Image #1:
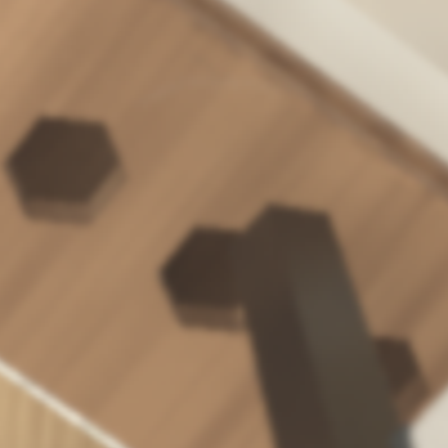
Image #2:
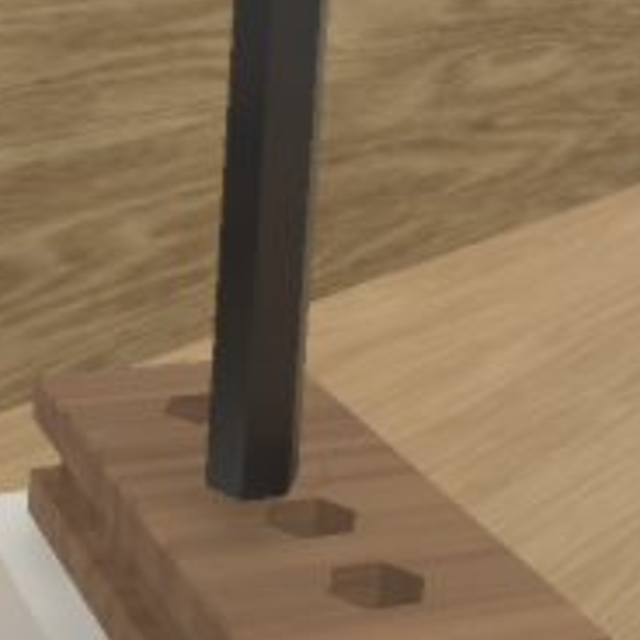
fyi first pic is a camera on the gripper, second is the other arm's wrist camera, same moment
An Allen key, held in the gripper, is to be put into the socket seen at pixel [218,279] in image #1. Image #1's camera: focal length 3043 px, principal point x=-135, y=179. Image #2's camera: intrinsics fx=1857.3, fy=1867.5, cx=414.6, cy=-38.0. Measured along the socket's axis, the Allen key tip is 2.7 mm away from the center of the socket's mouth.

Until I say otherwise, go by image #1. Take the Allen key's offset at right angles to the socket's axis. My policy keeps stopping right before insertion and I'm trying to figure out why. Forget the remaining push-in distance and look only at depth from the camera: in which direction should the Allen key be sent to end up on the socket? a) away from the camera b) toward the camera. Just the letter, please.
a
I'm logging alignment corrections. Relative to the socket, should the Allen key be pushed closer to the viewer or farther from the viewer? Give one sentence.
It should be pushed farther from the viewer.
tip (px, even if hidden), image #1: x=287, y=254
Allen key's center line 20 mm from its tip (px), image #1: x=318, y=364
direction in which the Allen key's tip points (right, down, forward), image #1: [0.04, -0.30, 0.95]
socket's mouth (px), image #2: x=310, y=517
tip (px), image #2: x=251, y=483
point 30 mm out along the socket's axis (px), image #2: x=334, y=154
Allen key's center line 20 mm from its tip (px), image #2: x=266, y=244
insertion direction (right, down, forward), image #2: [-0.07, 0.99, 0.12]
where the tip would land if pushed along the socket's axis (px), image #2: x=249, y=516
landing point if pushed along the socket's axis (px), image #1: x=282, y=240
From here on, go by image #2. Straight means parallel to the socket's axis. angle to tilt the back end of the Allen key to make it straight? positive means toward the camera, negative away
-2°
